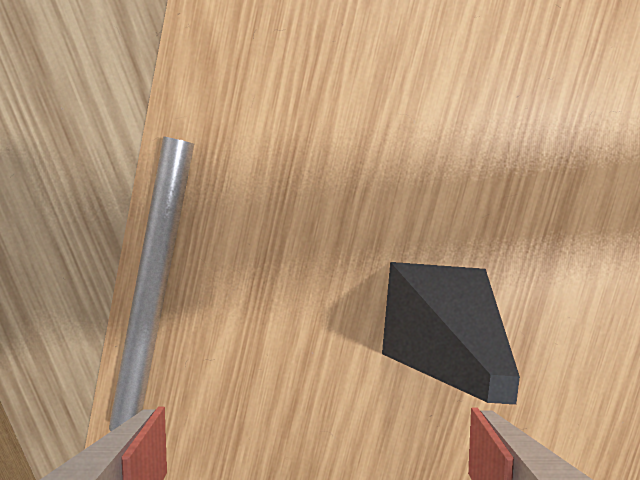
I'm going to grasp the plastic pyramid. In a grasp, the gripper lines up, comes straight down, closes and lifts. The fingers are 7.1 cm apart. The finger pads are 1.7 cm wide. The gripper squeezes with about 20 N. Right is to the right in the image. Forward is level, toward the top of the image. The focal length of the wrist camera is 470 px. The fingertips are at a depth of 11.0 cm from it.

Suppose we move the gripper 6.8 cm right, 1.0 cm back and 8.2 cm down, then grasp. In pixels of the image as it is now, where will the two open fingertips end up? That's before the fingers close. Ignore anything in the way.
(396, 353) and (569, 354)

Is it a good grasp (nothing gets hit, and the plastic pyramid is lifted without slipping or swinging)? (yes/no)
yes
